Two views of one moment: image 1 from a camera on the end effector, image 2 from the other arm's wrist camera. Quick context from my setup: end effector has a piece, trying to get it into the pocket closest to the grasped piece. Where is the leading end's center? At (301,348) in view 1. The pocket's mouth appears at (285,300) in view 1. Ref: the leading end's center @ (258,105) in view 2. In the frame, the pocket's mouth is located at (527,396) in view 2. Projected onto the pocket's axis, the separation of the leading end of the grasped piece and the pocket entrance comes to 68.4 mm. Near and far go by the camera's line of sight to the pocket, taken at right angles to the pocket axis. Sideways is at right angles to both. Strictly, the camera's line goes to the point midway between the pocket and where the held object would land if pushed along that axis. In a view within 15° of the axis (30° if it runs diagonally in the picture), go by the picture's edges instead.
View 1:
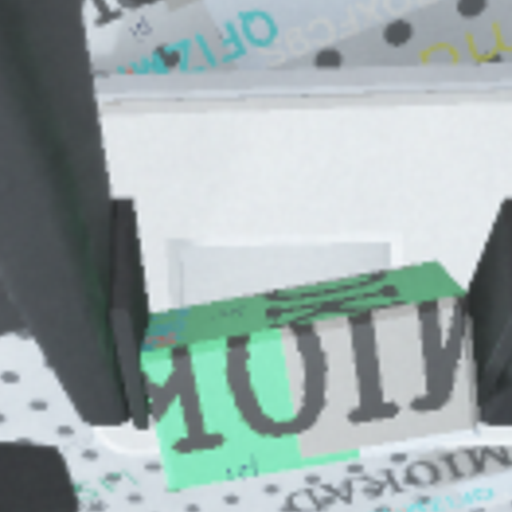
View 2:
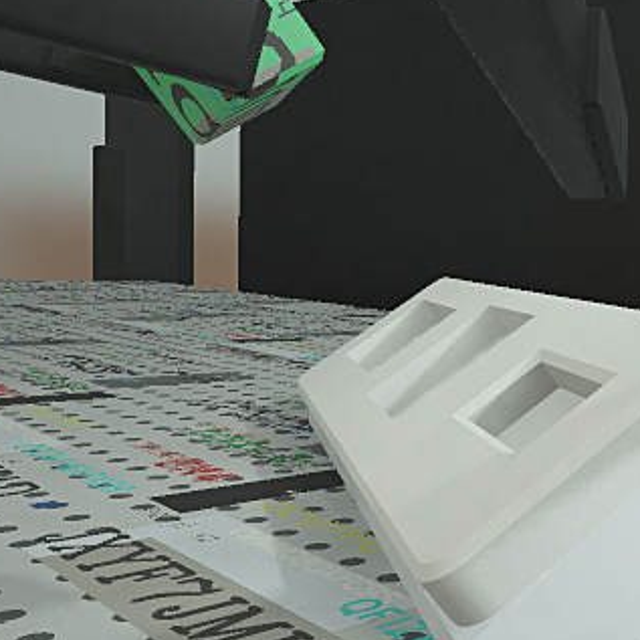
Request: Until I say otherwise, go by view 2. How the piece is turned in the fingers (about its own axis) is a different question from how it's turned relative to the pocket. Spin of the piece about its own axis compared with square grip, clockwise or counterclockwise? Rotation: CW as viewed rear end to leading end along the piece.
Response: counterclockwise

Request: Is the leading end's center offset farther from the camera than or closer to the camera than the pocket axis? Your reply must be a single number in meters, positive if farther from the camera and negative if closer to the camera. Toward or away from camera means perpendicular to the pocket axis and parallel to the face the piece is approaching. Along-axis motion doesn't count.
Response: -0.0015

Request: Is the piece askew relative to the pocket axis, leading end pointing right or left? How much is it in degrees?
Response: 0.3 degrees left

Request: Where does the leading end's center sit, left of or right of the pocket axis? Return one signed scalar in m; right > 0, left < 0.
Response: -0.0075

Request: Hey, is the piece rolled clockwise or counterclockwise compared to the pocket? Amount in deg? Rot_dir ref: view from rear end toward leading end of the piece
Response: 8.8 degrees counterclockwise

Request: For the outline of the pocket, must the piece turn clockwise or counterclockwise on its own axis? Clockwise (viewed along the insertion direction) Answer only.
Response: clockwise
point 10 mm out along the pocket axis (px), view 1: (287,311)
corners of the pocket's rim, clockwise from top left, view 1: (177,249), (392,243), (388,349), (182,355)
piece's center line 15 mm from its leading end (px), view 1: (308,380)
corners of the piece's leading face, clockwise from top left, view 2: (236,105), (321,60), (275,105), (203,145)
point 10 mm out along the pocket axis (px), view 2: (498,356)
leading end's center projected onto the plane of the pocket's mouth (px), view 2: (496,421)
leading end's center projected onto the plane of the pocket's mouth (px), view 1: (282,258)
